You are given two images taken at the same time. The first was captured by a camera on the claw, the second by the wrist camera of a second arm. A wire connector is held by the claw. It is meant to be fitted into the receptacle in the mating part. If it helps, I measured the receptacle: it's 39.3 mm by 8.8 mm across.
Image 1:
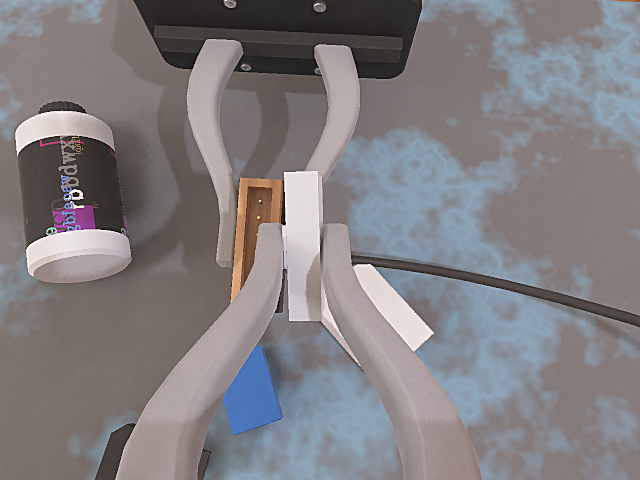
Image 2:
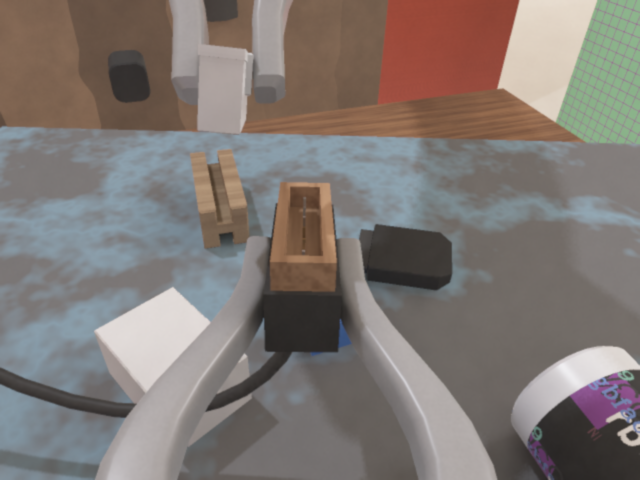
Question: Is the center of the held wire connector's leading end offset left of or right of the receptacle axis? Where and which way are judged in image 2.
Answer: Left
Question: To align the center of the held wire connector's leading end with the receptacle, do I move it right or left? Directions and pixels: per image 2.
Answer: Right
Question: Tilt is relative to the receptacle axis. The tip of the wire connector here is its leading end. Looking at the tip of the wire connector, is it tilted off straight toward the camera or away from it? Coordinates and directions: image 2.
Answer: Toward
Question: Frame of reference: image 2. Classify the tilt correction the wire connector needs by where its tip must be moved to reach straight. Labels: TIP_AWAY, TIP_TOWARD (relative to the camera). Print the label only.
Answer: TIP_AWAY
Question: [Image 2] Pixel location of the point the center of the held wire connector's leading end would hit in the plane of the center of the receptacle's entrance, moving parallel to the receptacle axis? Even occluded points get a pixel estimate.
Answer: (230, 212)
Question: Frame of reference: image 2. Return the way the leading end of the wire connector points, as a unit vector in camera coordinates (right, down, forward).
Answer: [-0.10, 0.95, 0.29]
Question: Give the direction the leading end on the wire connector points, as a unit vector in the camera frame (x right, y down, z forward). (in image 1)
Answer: [0.09, -0.08, 0.99]
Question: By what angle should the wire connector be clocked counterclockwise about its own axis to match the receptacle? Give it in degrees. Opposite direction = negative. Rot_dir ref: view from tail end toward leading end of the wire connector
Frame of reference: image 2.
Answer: -4
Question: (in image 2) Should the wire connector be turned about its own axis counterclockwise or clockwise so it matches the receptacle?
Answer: Clockwise
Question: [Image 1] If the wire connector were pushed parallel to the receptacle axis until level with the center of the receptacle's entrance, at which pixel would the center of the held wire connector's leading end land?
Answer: (311, 249)
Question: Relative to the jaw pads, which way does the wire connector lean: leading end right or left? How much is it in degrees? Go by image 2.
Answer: Left, 7°
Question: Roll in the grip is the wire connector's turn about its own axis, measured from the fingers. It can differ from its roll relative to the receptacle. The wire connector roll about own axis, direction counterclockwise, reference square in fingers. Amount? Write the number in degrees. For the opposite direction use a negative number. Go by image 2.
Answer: +2
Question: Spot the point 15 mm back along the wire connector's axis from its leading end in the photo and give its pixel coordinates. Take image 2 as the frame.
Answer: (228, 58)
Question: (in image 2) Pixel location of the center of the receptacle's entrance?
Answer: (304, 216)
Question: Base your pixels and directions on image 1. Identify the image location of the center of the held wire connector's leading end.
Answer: (309, 241)
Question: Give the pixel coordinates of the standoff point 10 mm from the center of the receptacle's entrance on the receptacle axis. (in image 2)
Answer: (305, 180)
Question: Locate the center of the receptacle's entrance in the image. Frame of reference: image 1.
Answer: (256, 242)
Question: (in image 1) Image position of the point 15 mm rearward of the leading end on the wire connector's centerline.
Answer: (303, 246)
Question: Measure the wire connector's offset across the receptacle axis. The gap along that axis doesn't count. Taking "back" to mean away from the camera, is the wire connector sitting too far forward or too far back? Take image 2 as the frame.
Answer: too far back
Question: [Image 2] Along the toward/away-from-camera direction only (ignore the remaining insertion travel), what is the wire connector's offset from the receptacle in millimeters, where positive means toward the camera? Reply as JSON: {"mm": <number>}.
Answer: {"mm": -3}
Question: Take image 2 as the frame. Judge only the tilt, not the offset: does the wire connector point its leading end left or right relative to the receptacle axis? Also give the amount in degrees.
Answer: Left, 5°
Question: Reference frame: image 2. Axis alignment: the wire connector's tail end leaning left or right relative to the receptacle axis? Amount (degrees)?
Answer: Right, 5°
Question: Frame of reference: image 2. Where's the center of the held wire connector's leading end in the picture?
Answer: (225, 125)
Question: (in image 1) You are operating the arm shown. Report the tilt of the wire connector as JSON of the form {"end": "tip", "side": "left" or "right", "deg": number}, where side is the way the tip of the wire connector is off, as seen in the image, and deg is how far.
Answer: {"end": "tip", "side": "right", "deg": 5}
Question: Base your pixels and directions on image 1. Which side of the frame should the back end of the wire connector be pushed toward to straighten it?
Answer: Right
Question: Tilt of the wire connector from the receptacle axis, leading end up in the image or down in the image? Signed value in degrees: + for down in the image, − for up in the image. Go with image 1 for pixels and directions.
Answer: -12
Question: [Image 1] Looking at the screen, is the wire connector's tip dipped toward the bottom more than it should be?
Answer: No
